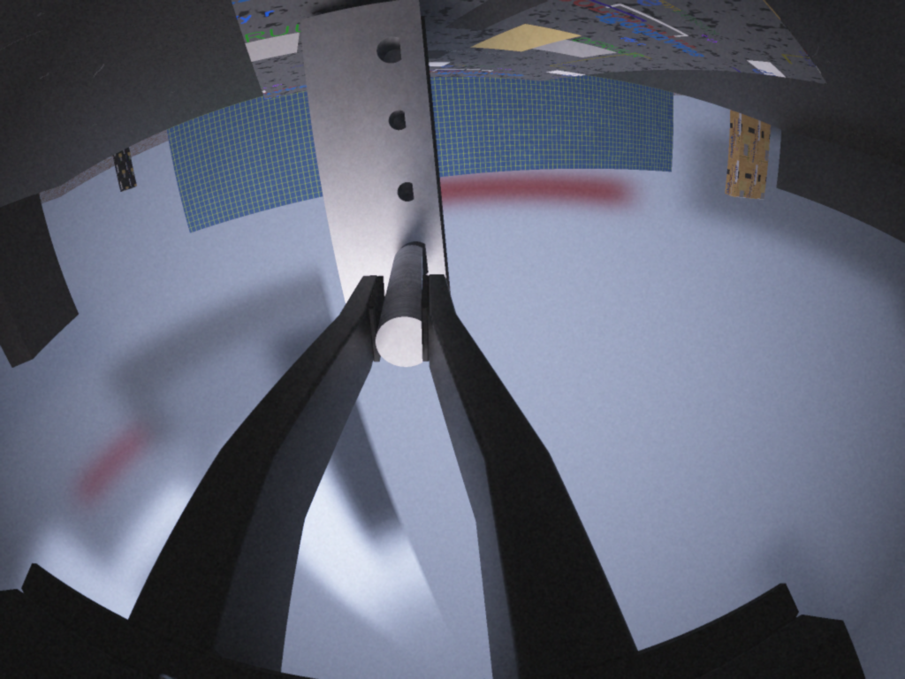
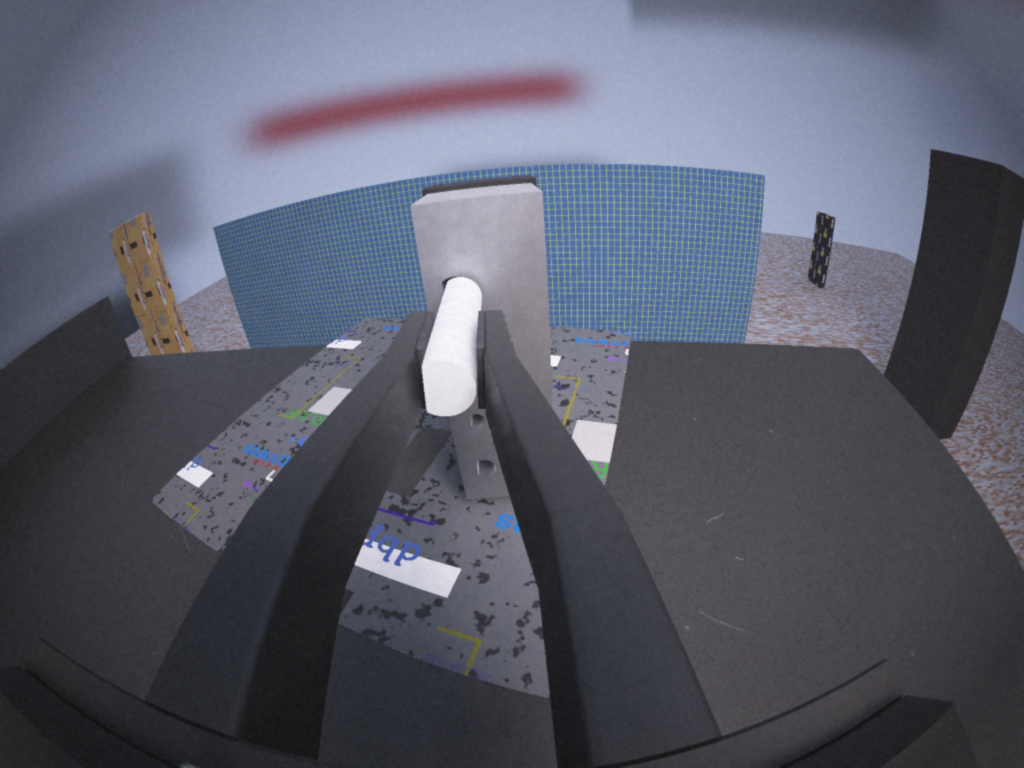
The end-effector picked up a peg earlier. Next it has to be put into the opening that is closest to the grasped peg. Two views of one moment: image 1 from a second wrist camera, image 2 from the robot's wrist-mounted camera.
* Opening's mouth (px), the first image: [415, 259]
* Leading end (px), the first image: [411, 262]
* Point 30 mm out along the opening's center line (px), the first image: [413, 288]
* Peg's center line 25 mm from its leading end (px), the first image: [409, 287]
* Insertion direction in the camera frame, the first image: [-0.06, -0.53, 0.85]
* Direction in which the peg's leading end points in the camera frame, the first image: [-0.07, -0.53, 0.85]
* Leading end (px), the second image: [460, 297]
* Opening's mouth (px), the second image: [456, 296]
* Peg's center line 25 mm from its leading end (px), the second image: [455, 325]
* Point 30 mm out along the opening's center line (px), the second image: [449, 330]
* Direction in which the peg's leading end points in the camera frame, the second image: [-0.04, -0.53, 0.85]
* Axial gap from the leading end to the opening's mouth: 2.3 mm
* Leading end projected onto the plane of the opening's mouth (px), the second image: [461, 295]
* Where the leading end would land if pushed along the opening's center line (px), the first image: [412, 260]
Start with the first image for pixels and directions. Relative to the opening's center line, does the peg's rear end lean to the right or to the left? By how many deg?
0°
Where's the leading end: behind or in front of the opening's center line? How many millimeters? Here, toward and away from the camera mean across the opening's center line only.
0.7 mm behind
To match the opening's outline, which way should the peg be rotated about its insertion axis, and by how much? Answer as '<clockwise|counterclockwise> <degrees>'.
counterclockwise 6
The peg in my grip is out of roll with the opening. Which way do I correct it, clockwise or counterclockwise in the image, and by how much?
Counterclockwise, by 6°.
